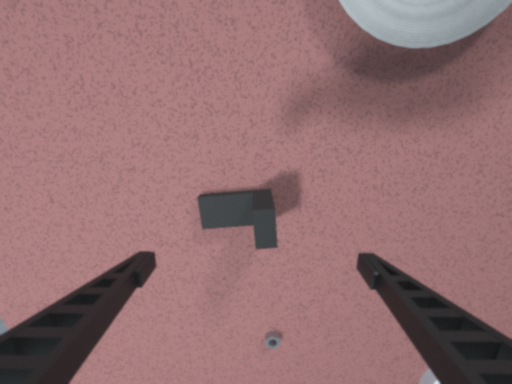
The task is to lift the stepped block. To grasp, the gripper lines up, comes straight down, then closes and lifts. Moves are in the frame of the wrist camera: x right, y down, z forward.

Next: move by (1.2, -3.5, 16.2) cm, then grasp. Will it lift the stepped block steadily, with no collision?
No.

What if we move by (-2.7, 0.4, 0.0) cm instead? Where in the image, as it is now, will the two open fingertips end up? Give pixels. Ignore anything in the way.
(97, 267) and (297, 269)

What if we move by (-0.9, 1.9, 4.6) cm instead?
(171, 268) and (312, 269)
